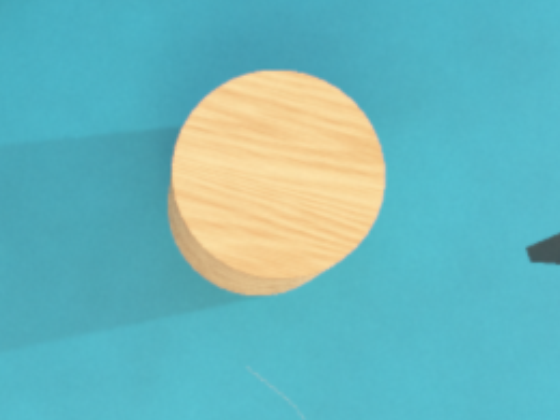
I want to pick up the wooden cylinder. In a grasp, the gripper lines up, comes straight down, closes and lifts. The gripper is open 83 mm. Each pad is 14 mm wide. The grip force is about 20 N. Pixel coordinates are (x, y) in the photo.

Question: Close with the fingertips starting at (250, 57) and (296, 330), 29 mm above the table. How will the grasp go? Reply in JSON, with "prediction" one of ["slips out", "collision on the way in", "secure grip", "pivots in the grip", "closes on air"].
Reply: {"prediction": "secure grip"}
